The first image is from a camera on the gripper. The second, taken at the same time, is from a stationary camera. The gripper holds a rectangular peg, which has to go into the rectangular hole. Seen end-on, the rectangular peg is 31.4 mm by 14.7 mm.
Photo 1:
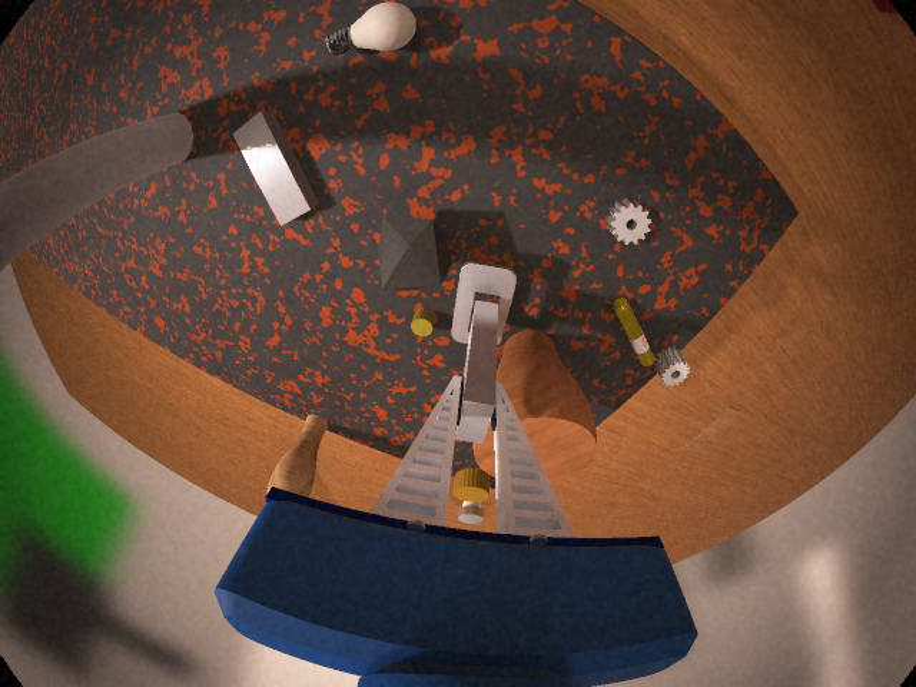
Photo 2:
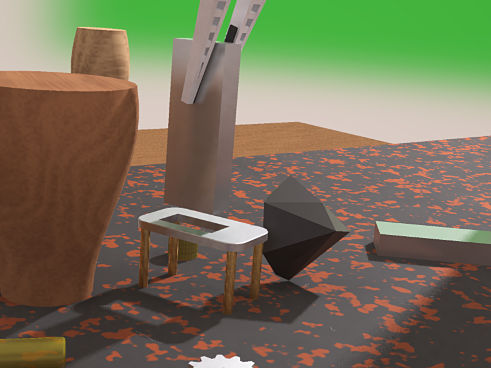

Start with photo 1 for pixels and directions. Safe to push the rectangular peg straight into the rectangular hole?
Yes. It's lined up and straight, so push it straight in.

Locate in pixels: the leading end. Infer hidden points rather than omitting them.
(482, 321)

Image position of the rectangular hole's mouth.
(483, 314)

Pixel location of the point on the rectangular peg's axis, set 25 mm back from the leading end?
(480, 345)

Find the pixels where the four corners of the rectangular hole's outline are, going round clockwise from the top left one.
(475, 291), (500, 296), (491, 335), (467, 331)

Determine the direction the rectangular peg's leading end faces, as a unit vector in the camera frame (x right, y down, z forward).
[0.10, -0.64, 0.76]

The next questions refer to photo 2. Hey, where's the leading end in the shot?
(196, 206)

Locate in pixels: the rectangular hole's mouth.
(194, 223)

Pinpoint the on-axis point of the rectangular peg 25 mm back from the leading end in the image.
(199, 159)

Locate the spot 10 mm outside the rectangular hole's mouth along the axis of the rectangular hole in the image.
(195, 204)

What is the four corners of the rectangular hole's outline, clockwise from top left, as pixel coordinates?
(158, 219), (177, 213), (229, 226), (211, 233)

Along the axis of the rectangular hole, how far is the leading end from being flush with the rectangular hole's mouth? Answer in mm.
9 mm

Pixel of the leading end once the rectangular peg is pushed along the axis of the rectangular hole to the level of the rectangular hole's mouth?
(194, 223)

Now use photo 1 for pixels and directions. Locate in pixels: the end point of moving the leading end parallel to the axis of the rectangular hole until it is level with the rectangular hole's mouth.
(483, 313)

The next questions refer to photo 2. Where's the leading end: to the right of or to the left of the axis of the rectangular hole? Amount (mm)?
0 mm
